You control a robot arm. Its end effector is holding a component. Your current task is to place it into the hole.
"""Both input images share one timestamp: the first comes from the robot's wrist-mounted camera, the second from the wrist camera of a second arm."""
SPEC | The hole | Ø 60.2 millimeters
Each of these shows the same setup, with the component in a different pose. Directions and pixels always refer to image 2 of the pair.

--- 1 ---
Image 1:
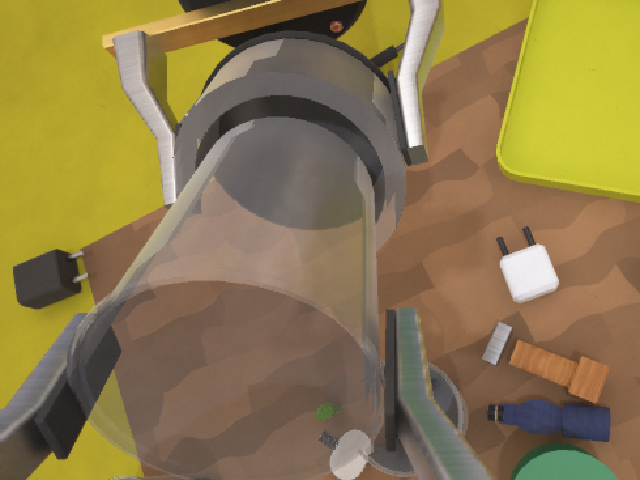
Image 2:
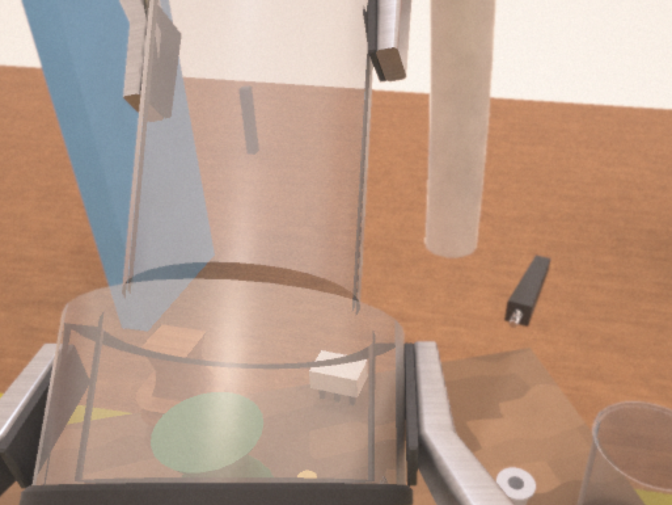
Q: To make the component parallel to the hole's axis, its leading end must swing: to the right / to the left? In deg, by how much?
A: 0 degrees
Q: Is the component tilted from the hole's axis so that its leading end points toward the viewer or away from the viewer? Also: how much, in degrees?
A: 0 degrees
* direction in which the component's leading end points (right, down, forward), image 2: [0.01, 0.95, -0.30]

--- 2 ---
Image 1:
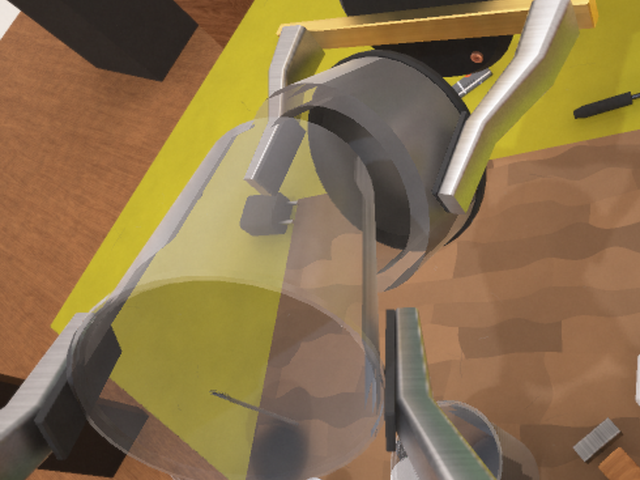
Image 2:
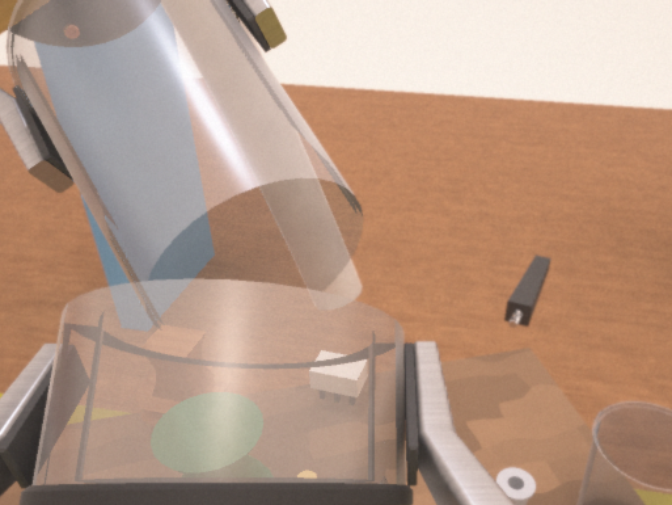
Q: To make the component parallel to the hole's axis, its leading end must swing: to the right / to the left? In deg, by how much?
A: 28 degrees left
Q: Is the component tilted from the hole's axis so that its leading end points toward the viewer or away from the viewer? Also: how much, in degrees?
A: 17 degrees toward
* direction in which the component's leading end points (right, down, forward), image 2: [0.53, 0.76, -0.38]

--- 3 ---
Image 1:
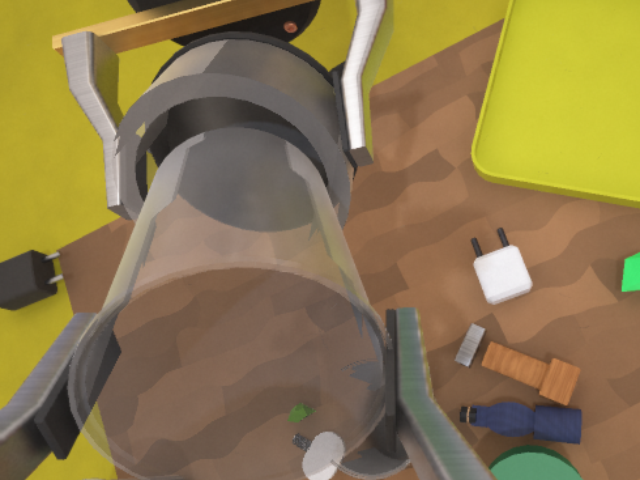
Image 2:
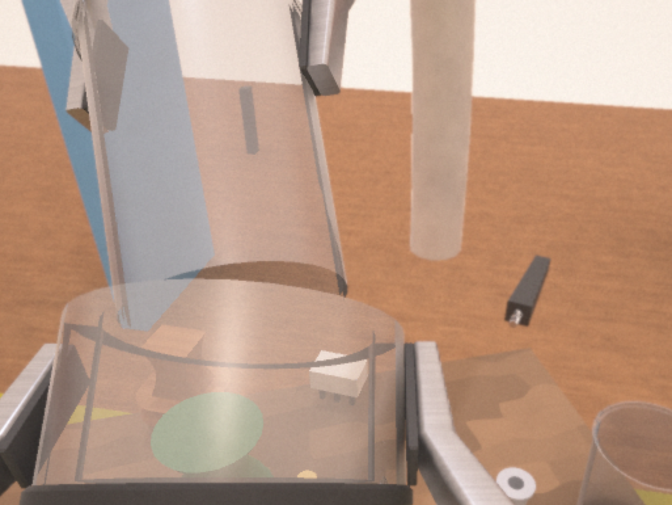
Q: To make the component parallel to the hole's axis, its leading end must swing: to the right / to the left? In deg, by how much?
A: 12 degrees left
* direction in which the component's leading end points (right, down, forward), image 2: [0.22, 0.93, -0.30]

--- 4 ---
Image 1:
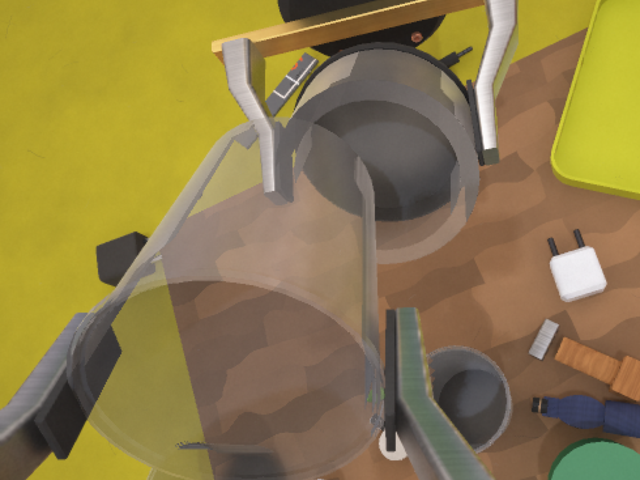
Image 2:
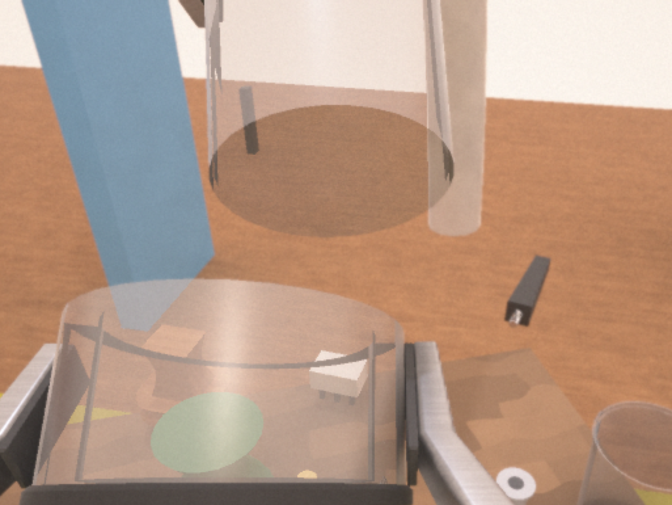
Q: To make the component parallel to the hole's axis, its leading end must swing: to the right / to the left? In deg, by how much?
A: 4 degrees left
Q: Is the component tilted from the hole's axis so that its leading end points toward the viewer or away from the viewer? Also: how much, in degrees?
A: 2 degrees toward
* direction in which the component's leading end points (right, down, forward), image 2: [0.08, 0.94, -0.32]

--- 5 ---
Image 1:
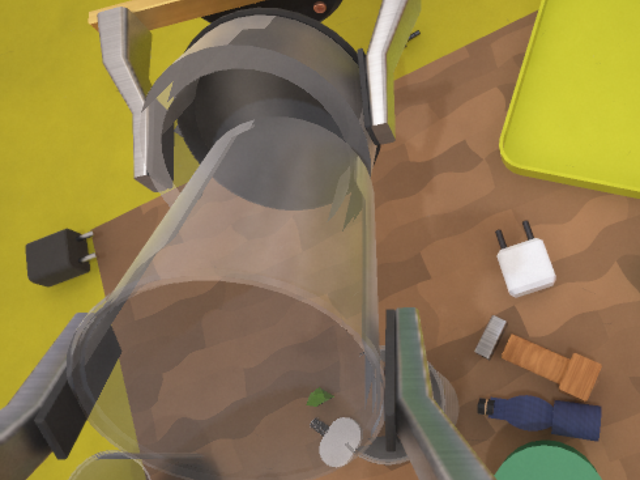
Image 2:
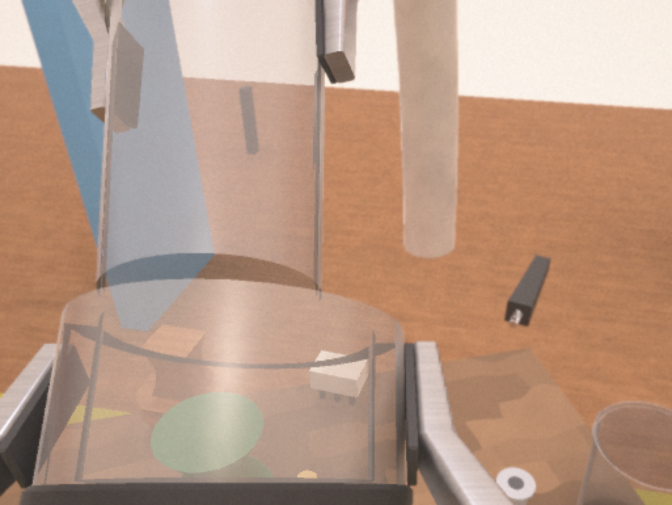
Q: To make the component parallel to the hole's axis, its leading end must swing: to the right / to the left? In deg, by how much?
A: 3 degrees left
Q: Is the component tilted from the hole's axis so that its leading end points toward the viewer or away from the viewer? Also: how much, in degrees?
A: 2 degrees toward
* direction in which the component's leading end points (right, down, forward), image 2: [0.07, 0.95, -0.32]

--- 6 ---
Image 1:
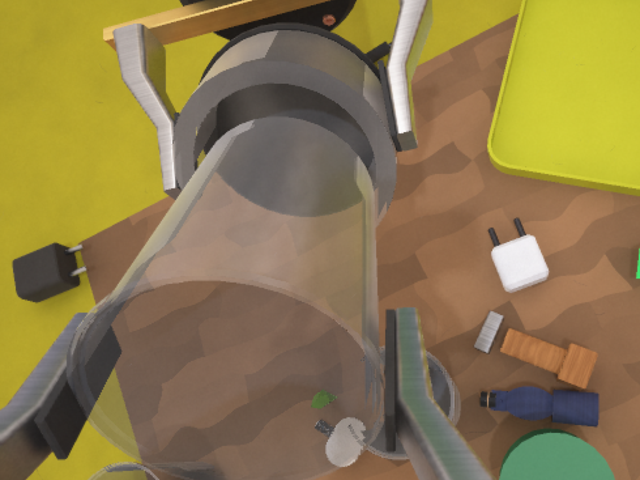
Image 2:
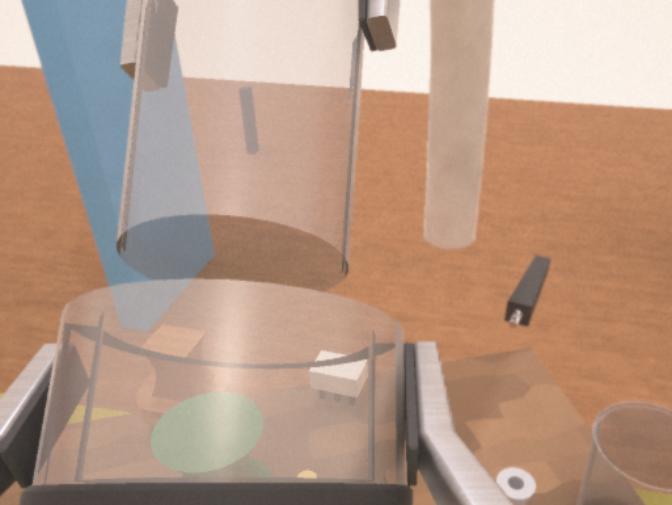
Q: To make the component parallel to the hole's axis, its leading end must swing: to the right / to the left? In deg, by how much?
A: 0 degrees
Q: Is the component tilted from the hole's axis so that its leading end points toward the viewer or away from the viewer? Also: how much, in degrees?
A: 0 degrees
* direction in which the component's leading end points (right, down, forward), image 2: [0.00, 0.95, -0.30]
